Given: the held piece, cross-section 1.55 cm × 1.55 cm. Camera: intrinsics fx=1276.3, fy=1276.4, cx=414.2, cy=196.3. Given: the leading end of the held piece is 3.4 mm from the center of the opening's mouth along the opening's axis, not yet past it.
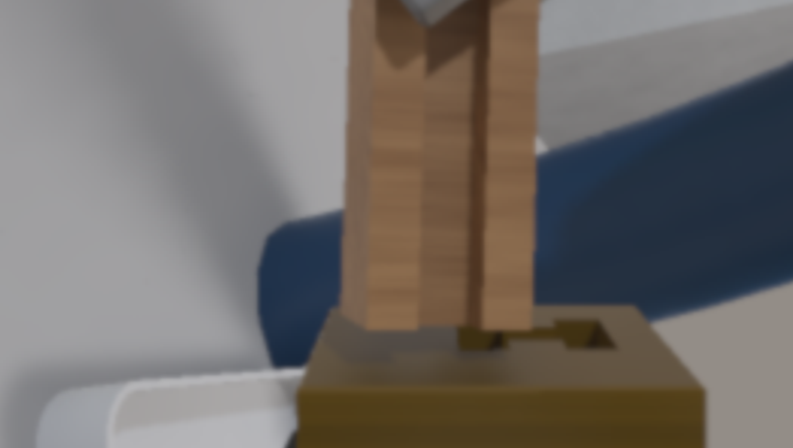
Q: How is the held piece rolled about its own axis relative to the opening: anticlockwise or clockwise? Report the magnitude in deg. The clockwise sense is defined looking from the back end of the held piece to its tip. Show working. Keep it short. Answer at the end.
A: Across its tip, its midline runs from (352, 321) to (507, 322)
Matched to the opening, that would run from (352, 319) to (510, 323)
So it's rolled about 13° anticlockwise
Final answer: anticlockwise, 13 deg
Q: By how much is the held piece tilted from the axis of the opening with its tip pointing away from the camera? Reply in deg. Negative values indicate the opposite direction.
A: -6
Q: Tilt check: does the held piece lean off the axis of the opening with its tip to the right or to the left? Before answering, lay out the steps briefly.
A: Tip at (431, 321)
20 mm back along its center line: (436, 117)
If it were straight, that would be at (430, 116)
The difference has a component of 5.7 px to the right
At about 10.3 px/mm, that's 5.7 / 10.3 = 0.6 mm
Its back end leans asin(0.6 / 20) = 2° that way, so its tip points to the left
Final answer: left
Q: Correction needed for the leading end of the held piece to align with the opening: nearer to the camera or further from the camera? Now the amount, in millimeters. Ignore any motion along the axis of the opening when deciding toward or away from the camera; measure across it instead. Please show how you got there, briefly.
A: Tip at (431, 321), opening at (532, 333)
Gap along the axis ≈ 3.4 mm
Pushed straight in, it lands at (431, 355)
Its miss has a component of 22.6 px nearer to the camera
Scale that way ≈ 2.07 px/mm
Offset = 22.6 / 2.07 = 10.9 mm
Final answer: further, 10.9 mm
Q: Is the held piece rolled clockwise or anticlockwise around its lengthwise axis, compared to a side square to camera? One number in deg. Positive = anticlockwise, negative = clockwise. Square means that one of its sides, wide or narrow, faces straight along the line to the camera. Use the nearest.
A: 13
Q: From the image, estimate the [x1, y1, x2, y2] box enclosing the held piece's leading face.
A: [343, 313, 526, 330]
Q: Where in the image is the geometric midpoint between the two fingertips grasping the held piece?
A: (397, 3)
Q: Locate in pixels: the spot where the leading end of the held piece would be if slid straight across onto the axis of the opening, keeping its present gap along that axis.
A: (532, 302)
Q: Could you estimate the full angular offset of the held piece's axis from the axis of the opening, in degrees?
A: 6 deg
